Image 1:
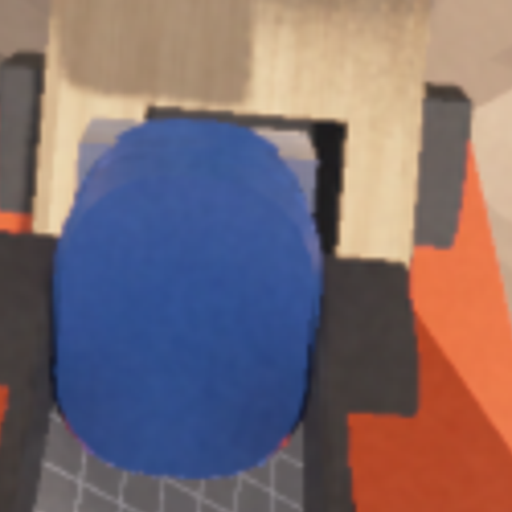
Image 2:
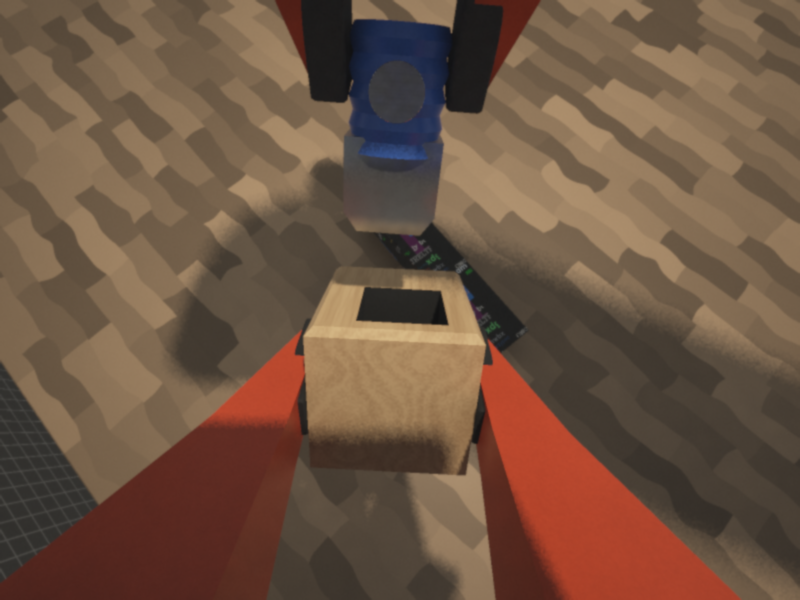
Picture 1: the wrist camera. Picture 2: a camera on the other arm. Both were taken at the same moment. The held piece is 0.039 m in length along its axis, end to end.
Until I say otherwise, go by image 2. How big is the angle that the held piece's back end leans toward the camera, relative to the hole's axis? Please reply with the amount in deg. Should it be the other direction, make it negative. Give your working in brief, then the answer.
Tip at (389, 221)
30 mm back along its center line: (398, 79)
If it were straight, that would be at (394, 79)
The difference has a component of 2.6 px toward the camera
At about 0.59 px/mm, that's 2.6 / 0.59 = 4.4 mm
Its back end leans asin(4.4 / 30) = 8° that way, so its tip points away from the camera
Answer: 8
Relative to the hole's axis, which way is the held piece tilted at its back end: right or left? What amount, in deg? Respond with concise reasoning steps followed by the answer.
Tip at (389, 221)
30 mm back along its center line: (398, 79)
If it were straight, that would be at (394, 79)
The difference has a component of 4.5 px right
At about 4.89 px/mm, that's 4.5 / 4.89 = 0.9 mm
Its back end leans asin(0.9 / 30) = 2° that way, so its tip points left
Answer: Right, 2°
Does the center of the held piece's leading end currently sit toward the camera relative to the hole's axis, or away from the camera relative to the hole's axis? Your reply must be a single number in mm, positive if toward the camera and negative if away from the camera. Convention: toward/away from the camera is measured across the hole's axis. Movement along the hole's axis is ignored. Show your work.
Tip at (389, 221), hole at (402, 304)
Gap along the axis ≈ 21.2 mm
Pushed straight in, it lands at (386, 303)
Its miss has a component of 0.5 px away from the camera
Scale that way ≈ 1.56 px/mm
Offset = 0.5 / 1.56 = 0.3 mm
Answer: -0.3
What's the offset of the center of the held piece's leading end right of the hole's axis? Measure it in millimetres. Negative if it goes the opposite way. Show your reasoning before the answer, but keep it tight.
Tip at (389, 221), hole at (402, 304)
Gap along the axis ≈ 21.2 mm
Pushed straight in, it lands at (386, 303)
Its miss has a component of 16.4 px left
Scale that way ≈ 3.85 px/mm
Offset = 16.4 / 3.85 = 4.3 mm
Answer: -4.3
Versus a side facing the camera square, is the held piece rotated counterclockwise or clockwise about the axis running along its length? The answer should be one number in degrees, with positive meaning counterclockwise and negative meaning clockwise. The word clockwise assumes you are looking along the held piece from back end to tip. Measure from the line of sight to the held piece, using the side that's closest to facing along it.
-1
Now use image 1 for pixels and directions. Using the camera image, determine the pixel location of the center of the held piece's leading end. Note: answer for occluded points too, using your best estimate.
(192, 218)
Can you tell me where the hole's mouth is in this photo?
(238, 214)
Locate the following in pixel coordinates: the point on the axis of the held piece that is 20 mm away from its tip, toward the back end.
(188, 267)
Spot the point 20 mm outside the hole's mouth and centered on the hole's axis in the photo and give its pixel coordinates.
(237, 224)
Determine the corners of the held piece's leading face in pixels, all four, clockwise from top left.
(121, 138), (273, 149), (261, 297), (111, 286)
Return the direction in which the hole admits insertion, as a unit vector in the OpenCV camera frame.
[0.04, 0.02, 1.00]
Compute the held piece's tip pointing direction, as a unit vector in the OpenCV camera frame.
[0.02, -0.13, 0.99]
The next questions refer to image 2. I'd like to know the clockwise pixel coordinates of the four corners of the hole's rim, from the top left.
(364, 286), (441, 290), (449, 325), (355, 320)
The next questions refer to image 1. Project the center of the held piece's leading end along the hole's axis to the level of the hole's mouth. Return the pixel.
(199, 208)
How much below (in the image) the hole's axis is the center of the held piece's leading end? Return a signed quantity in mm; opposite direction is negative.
-0.7
